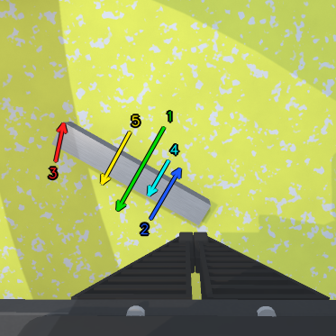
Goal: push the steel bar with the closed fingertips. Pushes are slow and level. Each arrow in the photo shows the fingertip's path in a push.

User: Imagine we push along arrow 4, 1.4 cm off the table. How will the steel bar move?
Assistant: It slides, and turns clockwise by about 20° (seen from above).
